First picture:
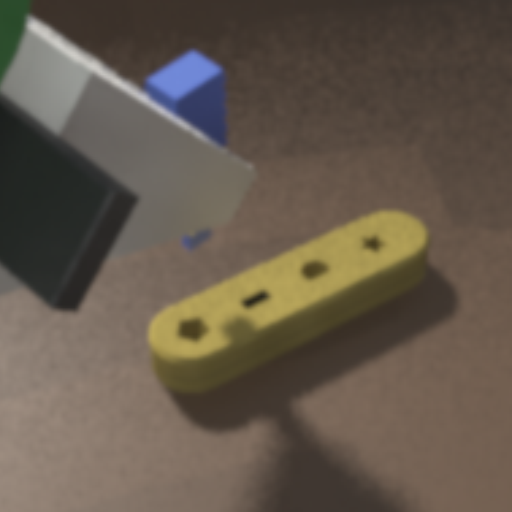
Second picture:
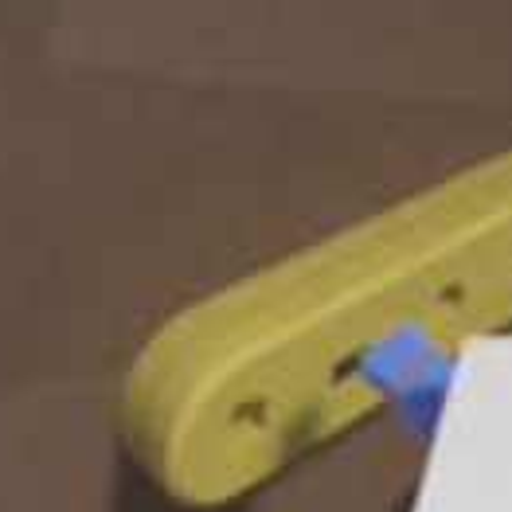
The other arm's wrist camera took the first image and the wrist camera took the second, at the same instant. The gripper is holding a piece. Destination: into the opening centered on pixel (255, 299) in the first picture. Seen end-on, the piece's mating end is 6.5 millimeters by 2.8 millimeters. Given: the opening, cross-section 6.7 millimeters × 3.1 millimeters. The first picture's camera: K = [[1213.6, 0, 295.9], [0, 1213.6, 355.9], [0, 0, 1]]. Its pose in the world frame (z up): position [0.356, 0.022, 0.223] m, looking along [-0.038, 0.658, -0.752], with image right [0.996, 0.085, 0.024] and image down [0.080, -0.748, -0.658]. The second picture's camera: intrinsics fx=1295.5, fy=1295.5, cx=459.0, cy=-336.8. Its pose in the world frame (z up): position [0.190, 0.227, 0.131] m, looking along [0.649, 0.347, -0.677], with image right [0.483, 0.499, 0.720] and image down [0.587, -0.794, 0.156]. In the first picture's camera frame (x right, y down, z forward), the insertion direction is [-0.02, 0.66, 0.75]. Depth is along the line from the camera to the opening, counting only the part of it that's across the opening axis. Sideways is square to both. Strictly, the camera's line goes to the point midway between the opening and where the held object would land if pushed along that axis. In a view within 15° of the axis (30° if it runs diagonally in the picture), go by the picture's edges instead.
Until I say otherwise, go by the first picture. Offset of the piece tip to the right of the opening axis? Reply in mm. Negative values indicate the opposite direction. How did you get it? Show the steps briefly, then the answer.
Tip at (197, 241), opening at (255, 299)
Gap along the axis ≈ 11.8 mm
Pushed straight in, it lands at (198, 279)
Its miss has a component of 56.3 px left
Scale that way ≈ 4.48 px/mm
Offset = 56.3 / 4.48 = 12.6 mm
Answer: -12.6
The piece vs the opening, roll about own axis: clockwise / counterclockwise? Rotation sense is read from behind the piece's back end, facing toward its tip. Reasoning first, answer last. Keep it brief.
Across its tip, its midline runs from (186, 249) to (207, 233)
Matched to the opening, that would run from (184, 247) to (209, 235)
So it's rolled about 12° counterclockwise
Answer: counterclockwise
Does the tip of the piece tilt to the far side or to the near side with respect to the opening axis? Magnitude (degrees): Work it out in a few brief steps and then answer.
If it were straight, the piece would be seen about 47° from end-on
It's seen about 43° from end-on
Its back end leans 47 - 43 = 4° to the near side, so its tip points to the far side
Answer: 4° to the far side
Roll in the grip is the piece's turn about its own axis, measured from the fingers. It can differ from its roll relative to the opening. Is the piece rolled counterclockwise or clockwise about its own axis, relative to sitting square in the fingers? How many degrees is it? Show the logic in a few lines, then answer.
Across its tip, its midline runs from (186, 249) to (207, 233)
Square in the fingers, that would run from (186, 249) to (207, 233)
So it's rolled about 0°
Answer: 0°
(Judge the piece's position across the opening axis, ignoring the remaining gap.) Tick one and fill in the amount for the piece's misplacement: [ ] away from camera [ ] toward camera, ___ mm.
Away from camera, 6.6 mm
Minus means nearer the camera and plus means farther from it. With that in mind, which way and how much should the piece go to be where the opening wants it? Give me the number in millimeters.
-6.6 mm
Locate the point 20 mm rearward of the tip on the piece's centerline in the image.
(191, 173)
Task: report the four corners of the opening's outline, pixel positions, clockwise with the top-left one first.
(239, 301), (264, 289), (272, 297), (246, 309)
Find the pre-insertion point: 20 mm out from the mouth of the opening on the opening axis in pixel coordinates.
(255, 233)
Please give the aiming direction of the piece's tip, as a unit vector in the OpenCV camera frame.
[-0.01, 0.61, 0.79]
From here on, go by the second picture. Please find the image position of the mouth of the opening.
(352, 363)
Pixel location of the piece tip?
(381, 348)
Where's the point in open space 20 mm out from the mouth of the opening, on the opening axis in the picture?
(472, 457)
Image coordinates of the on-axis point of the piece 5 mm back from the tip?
(412, 375)
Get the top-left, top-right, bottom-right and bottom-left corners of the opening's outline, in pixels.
(332, 364), (374, 340), (372, 363), (330, 388)
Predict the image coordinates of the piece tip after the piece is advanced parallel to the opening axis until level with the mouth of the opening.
(312, 296)
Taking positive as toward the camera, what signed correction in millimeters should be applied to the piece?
-13.8 mm
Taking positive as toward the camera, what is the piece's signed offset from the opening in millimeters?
+13.8 mm
